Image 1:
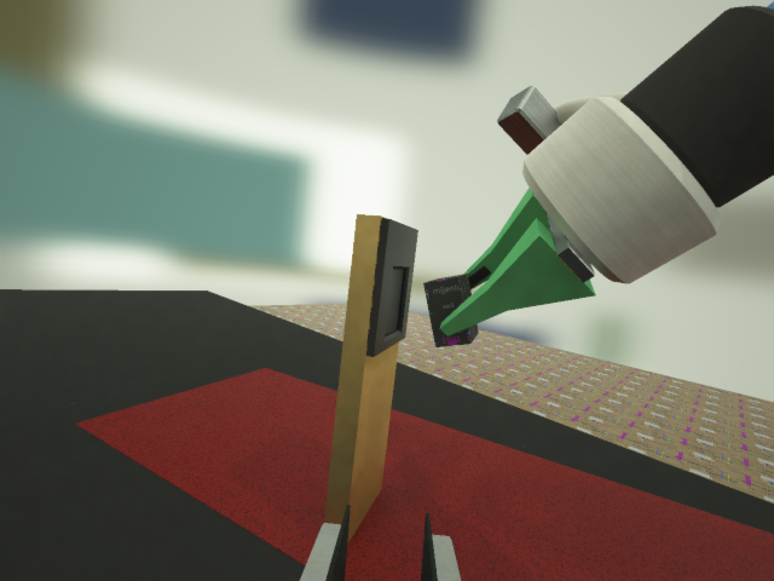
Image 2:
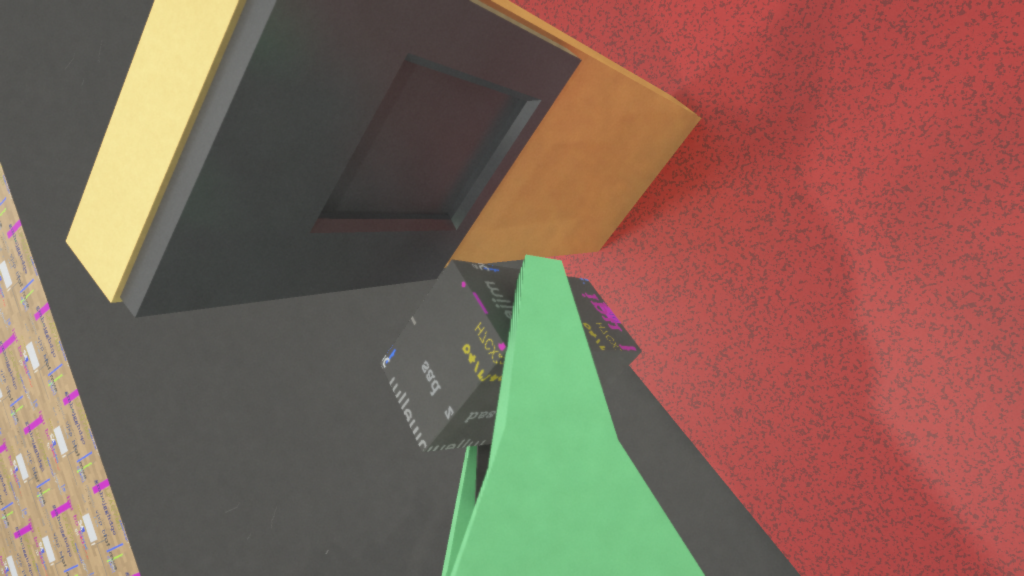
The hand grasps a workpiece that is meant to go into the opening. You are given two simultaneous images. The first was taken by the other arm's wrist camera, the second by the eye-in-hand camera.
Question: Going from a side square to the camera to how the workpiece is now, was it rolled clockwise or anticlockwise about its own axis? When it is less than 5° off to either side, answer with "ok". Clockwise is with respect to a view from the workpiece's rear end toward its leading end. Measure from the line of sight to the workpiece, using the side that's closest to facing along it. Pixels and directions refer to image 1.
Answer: Anticlockwise

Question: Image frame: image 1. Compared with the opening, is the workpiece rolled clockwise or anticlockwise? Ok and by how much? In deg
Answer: 3° anticlockwise

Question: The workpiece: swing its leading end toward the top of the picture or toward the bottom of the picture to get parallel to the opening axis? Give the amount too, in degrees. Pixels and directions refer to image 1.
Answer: 17° up

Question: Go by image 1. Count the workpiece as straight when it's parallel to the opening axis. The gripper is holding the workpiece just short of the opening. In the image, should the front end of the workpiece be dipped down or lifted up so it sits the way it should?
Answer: up

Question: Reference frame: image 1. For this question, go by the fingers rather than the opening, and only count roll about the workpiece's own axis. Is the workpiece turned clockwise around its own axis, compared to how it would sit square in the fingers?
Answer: Yes

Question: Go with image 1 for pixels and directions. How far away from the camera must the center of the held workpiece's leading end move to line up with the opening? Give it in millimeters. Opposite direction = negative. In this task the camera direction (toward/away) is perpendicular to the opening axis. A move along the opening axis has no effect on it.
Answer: 17.8

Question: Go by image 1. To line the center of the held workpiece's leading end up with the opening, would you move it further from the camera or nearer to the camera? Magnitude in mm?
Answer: 17.8 mm further

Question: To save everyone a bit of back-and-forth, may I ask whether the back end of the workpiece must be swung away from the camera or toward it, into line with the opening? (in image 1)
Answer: Away

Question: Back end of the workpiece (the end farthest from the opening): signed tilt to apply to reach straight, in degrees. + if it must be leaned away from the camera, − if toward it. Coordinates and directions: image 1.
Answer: 6°

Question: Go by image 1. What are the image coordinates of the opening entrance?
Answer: (397, 302)

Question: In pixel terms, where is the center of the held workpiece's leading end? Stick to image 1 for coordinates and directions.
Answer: (435, 311)

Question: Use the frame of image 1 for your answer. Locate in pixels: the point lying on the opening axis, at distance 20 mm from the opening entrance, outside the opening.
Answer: (425, 306)

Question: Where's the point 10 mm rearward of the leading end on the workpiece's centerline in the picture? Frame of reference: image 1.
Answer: (450, 309)

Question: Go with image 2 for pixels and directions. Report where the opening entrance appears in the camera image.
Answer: (437, 159)

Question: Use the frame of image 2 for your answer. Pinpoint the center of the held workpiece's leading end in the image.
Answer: (488, 317)

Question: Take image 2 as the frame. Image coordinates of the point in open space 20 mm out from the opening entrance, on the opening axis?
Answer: (500, 218)

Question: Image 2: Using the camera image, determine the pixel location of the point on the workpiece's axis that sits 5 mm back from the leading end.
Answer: (499, 335)

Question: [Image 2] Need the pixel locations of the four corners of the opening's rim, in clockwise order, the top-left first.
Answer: (409, 65), (533, 105), (456, 224), (321, 225)

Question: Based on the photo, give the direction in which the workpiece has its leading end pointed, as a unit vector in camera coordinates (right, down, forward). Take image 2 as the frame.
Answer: [-0.47, -0.70, 0.54]

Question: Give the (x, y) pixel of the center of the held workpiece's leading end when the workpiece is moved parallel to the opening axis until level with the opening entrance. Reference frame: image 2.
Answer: (396, 225)

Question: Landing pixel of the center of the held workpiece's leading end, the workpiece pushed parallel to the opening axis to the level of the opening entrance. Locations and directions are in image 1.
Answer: (389, 304)
